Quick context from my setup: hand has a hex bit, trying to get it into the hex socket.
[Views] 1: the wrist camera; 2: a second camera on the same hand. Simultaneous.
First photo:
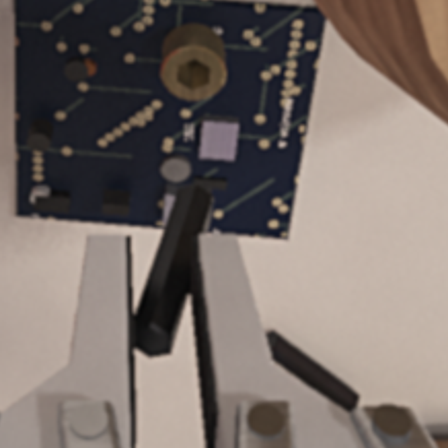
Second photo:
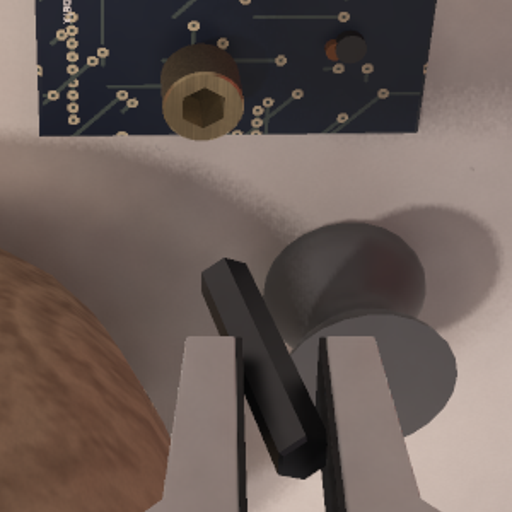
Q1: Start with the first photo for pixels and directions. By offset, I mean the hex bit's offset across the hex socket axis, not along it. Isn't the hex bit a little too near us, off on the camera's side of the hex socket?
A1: Yes
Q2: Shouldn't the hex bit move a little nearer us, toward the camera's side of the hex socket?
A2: No
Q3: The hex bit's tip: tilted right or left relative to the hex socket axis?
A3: Right
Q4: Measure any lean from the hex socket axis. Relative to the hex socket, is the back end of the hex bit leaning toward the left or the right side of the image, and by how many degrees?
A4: Toward the left side, 12.1 degrees
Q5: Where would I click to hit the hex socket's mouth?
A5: [193, 74]
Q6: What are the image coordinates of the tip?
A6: [195, 199]
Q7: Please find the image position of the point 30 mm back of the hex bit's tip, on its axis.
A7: [153, 331]
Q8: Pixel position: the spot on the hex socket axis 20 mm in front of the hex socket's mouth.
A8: [193, 132]
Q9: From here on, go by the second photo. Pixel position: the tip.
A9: [223, 275]
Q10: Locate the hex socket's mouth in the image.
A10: [203, 108]
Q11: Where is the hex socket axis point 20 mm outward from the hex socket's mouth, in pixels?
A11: [212, 179]
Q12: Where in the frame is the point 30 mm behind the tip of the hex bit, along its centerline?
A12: [299, 446]
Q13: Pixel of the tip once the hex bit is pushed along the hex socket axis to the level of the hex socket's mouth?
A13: [202, 114]
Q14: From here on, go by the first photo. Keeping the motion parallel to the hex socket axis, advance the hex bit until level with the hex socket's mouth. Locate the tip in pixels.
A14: [194, 69]
